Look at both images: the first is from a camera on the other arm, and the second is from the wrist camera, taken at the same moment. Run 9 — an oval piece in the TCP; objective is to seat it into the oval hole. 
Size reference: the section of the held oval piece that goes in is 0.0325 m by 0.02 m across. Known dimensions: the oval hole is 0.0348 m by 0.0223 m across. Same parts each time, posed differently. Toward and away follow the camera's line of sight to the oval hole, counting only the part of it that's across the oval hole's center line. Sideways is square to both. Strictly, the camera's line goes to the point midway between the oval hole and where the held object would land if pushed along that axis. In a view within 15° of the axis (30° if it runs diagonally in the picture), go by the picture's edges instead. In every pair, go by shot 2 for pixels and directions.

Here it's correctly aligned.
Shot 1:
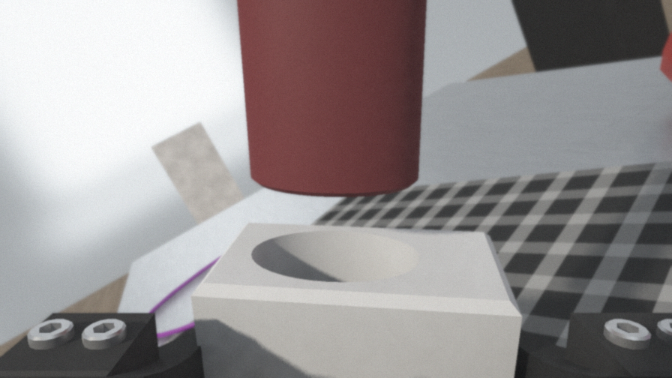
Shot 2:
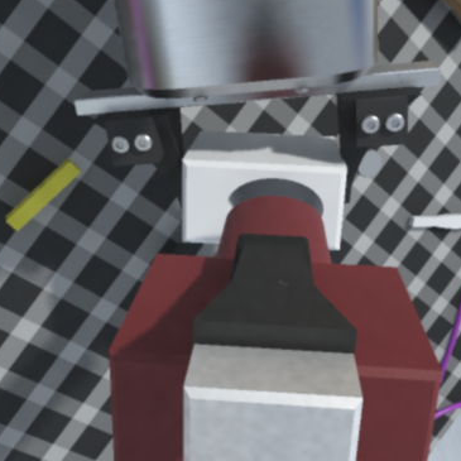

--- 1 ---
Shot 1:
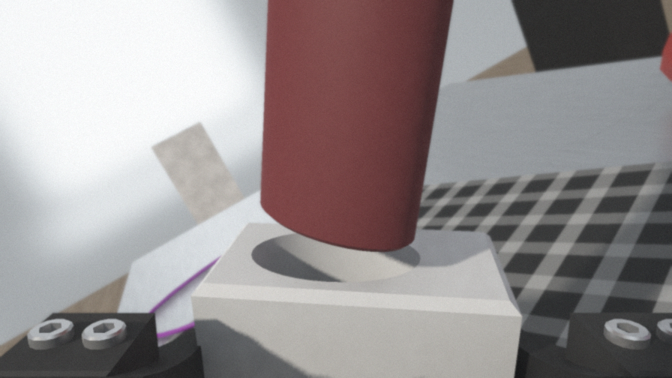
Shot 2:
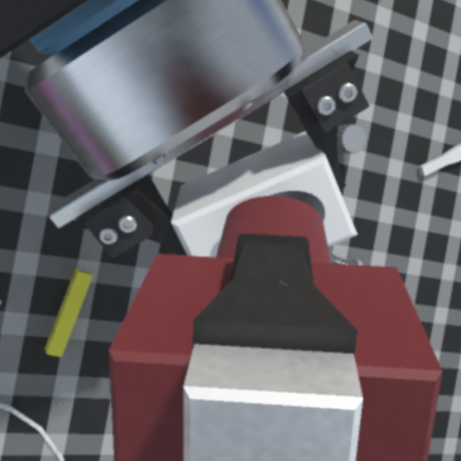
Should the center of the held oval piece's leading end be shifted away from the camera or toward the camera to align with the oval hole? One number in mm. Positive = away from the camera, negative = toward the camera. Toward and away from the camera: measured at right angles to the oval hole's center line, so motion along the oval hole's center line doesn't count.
3.9

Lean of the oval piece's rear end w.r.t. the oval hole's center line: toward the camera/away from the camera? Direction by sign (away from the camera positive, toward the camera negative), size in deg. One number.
1

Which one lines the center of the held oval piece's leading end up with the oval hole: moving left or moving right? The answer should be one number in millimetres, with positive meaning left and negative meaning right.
-0.9

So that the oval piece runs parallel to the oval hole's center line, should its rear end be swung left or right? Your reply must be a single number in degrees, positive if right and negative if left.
6

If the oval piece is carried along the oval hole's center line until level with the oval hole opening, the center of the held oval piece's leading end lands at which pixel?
[272, 215]

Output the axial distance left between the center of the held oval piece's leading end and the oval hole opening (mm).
8.9 mm

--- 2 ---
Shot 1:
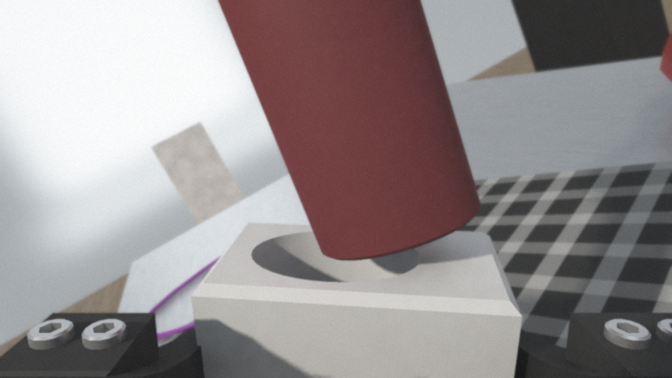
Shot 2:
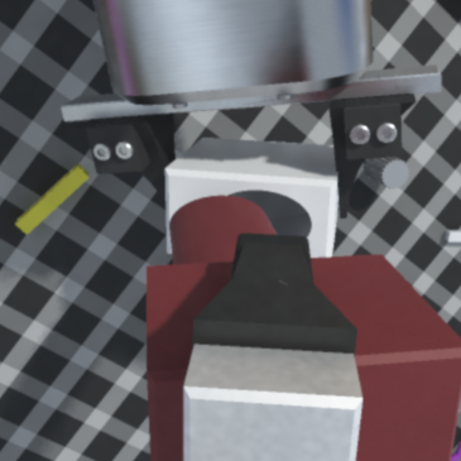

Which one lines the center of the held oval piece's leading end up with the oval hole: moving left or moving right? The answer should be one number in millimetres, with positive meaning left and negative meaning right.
-11.9

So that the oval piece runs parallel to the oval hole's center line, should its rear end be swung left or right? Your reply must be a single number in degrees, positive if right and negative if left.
-17

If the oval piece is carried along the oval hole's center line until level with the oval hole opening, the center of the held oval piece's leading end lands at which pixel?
[222, 217]

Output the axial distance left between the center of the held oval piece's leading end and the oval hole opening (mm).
5.7 mm

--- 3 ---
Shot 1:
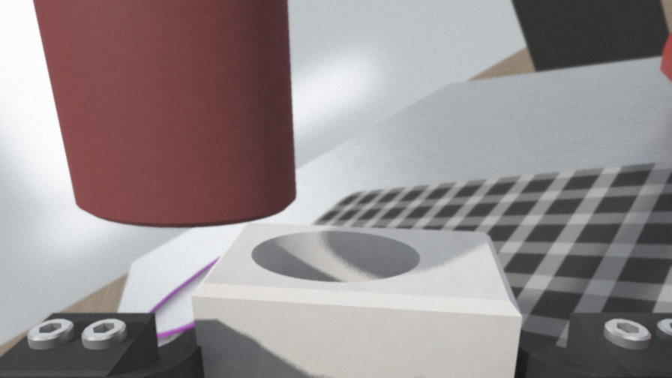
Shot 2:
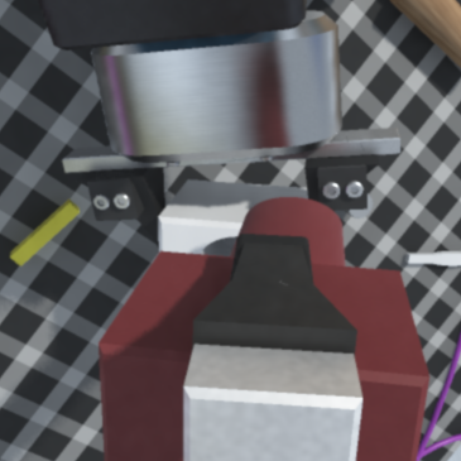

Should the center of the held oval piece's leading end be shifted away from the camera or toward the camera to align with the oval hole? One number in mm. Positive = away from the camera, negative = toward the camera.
27.6

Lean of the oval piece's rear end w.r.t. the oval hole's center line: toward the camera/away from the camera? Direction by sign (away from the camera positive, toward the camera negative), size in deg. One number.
0

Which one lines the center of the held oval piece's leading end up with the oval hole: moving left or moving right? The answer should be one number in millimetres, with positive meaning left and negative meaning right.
13.5

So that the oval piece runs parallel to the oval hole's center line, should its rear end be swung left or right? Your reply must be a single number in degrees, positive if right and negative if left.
0

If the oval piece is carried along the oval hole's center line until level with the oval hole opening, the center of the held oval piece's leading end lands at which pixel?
[295, 205]

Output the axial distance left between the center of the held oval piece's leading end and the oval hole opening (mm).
20.1 mm

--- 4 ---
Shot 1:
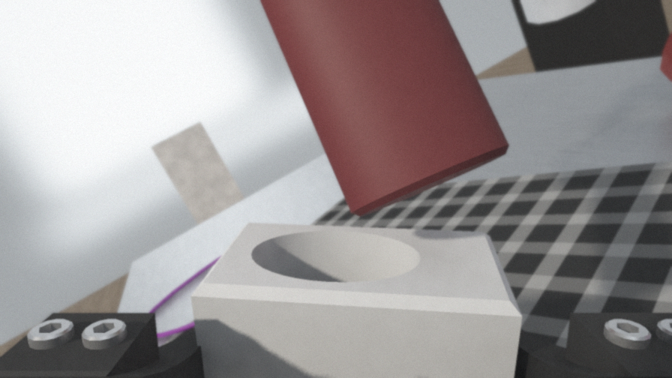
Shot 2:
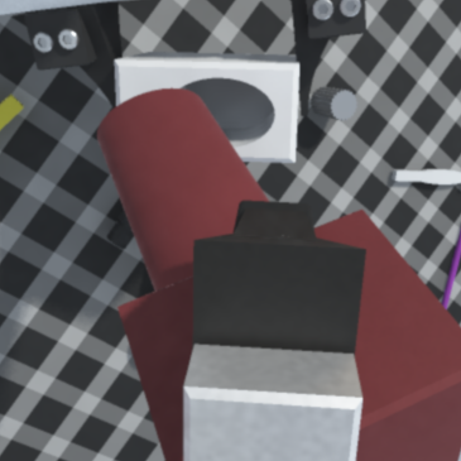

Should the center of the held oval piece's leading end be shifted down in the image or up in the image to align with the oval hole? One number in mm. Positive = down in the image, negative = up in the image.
0.3

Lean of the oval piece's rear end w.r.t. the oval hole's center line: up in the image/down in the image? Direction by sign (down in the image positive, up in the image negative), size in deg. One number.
22

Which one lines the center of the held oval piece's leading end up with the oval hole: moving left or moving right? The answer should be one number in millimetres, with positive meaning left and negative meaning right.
-18.9

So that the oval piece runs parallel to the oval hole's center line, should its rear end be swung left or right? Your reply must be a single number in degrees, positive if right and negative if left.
-25

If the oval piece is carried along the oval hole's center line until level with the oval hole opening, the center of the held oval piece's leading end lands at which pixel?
[160, 112]

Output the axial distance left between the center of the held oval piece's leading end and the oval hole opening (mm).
15.4 mm
